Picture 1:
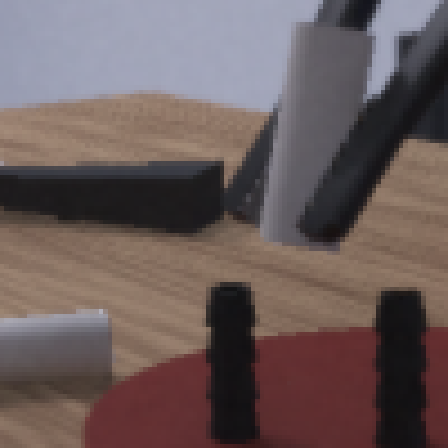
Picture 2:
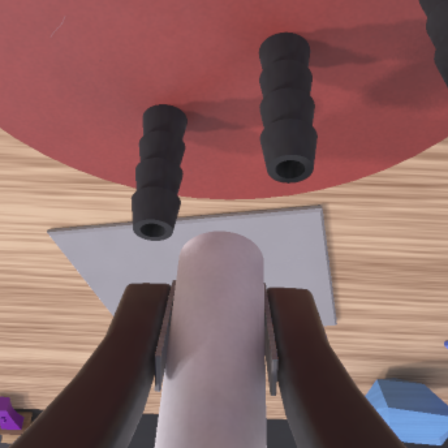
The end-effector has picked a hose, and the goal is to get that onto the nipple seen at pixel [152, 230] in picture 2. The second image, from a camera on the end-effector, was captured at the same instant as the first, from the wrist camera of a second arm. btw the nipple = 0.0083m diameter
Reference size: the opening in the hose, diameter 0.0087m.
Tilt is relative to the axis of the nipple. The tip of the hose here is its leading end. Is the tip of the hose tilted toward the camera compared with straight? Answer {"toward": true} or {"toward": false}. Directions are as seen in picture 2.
{"toward": false}
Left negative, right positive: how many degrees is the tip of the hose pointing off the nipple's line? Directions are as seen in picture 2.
2°
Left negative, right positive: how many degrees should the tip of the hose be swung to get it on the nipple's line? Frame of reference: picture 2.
-2°
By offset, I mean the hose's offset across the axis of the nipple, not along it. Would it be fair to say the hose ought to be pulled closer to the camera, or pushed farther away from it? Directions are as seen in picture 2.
pushed
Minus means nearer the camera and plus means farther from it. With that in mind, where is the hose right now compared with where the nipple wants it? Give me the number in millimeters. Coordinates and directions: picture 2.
-5.6 mm
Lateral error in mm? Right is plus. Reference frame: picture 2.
10.8 mm
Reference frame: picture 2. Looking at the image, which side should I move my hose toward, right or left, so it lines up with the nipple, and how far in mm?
Left, 10.8 mm
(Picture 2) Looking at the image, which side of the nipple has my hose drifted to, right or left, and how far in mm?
Right, 10.8 mm
